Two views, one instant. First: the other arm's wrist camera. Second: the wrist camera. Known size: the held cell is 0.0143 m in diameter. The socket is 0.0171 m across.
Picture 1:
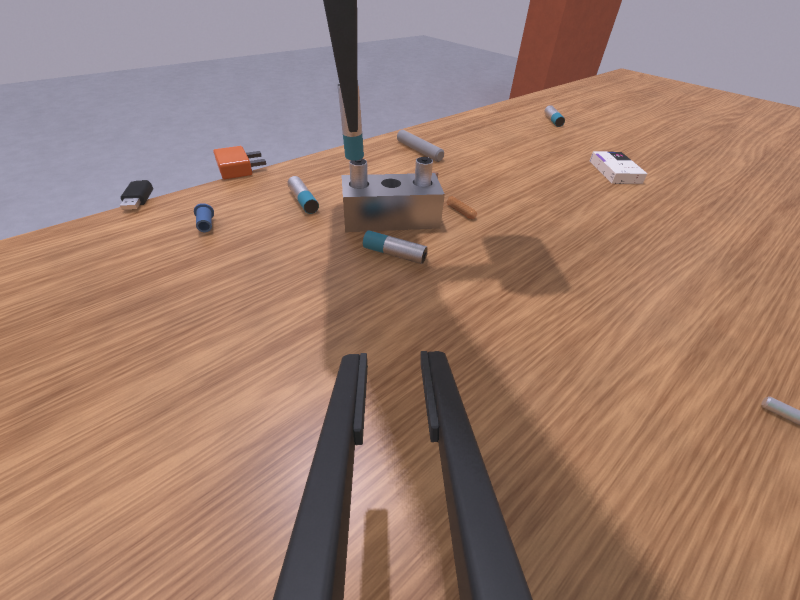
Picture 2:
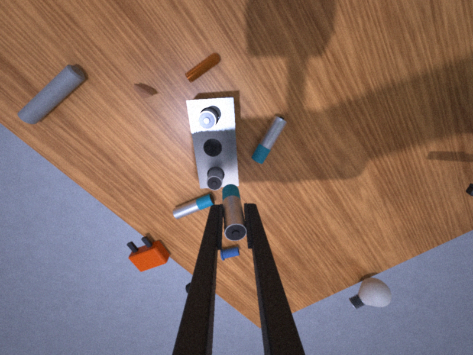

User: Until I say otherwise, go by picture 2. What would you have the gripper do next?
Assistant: Swing the held cell's back end 4° to the left and 2° toward the viewer, pivoting on its leading end. Move the held cell 20 mm to the left and 27 mm toward the viewer. Then guide it straight in.
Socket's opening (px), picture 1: (391, 183)
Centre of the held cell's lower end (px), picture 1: (354, 156)
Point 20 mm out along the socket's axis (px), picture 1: (391, 160)
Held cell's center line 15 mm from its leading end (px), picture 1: (352, 136)
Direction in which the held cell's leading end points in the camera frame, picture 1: [0.00, 0.69, 0.73]
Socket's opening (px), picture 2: (212, 147)
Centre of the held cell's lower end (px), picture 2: (230, 191)
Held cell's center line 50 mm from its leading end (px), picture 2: (235, 232)
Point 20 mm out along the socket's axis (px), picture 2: (210, 154)
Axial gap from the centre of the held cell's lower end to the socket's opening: 29 mm
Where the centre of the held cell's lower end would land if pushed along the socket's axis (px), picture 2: (230, 176)
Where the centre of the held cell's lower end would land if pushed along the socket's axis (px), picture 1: (356, 192)
